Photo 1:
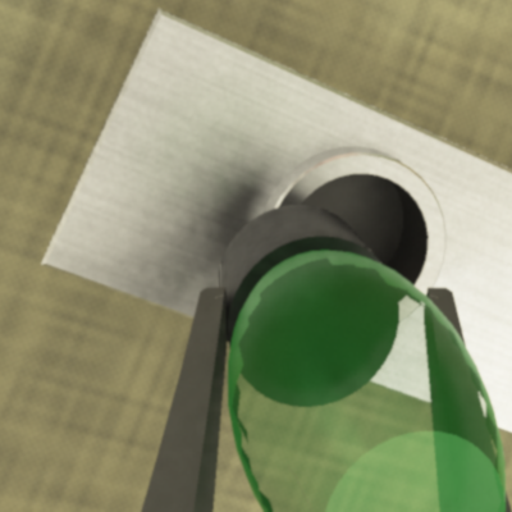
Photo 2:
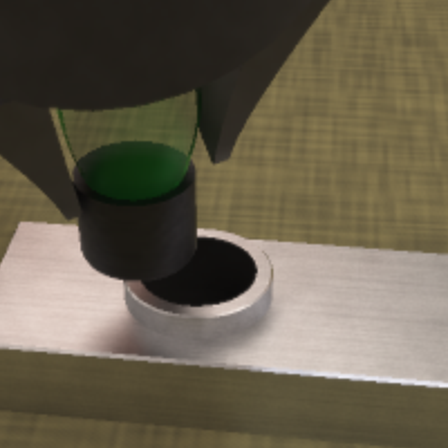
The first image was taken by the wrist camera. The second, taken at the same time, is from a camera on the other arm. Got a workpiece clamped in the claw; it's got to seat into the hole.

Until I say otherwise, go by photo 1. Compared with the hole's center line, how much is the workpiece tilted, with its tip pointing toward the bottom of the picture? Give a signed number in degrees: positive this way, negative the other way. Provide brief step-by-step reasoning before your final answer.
Tip at (293, 277)
50 mm back along its center line: (396, 485)
If it were straight, that would be at (396, 481)
The difference has a component of 4.3 px toward the bottom of the picture
At about 11.16 px/mm, that's 4.3 / 11.16 = 0.4 mm
Its tail end leans asin(0.4 / 50) = 0° that way
Final answer: 0

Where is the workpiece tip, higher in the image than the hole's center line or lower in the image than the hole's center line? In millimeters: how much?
Lower, 1.1 mm
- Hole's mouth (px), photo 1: (357, 246)
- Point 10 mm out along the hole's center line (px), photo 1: (375, 267)
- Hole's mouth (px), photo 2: (198, 270)
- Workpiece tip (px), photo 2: (139, 248)
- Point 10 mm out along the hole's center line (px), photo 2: (197, 227)
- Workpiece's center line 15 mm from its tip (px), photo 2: (134, 178)
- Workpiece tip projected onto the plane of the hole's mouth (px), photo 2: (141, 283)
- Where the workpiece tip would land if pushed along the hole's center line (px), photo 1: (284, 258)
